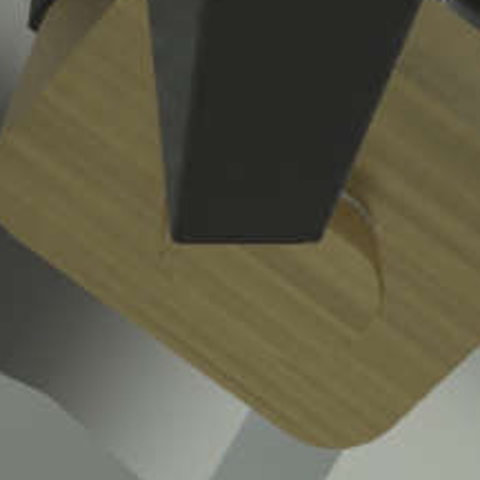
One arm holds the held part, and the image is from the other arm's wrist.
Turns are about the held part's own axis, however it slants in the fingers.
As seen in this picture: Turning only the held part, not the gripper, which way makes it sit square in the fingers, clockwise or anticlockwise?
anticlockwise
